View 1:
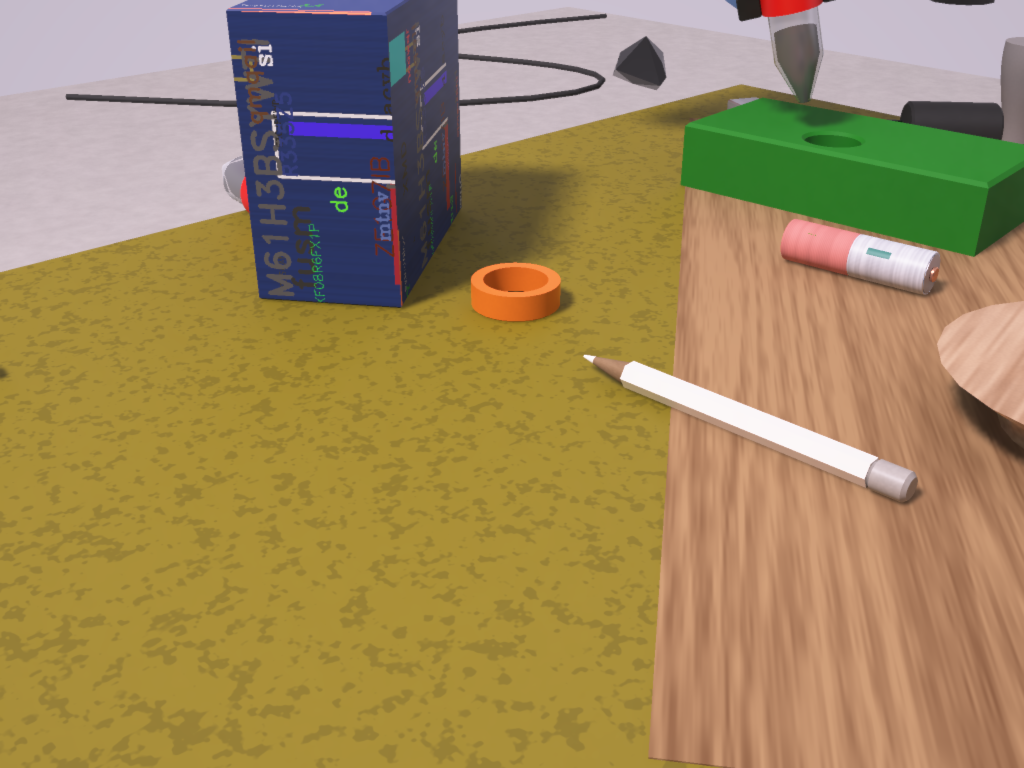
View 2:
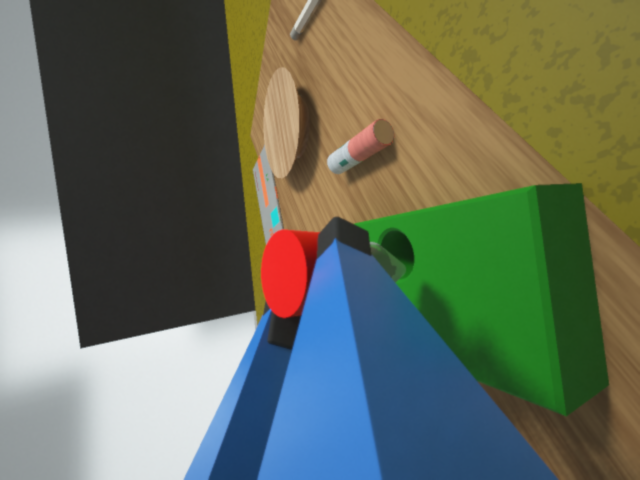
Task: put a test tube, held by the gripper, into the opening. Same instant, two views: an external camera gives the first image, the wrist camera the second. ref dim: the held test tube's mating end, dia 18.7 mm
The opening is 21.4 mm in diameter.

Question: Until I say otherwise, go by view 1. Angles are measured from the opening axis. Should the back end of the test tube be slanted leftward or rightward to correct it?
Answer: It should be slanted rightward.

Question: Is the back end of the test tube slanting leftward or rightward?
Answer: It slants leftward.

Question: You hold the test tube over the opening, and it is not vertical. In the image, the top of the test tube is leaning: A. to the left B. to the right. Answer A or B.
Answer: A

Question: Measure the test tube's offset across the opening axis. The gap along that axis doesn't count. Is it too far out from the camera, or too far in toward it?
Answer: Too far out from the camera, 10.5 mm.

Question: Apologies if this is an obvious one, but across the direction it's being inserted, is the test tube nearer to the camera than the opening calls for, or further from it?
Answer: further

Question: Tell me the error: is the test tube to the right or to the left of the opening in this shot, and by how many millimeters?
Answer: To the left, 12.6 millimeters

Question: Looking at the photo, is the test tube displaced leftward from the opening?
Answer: Yes
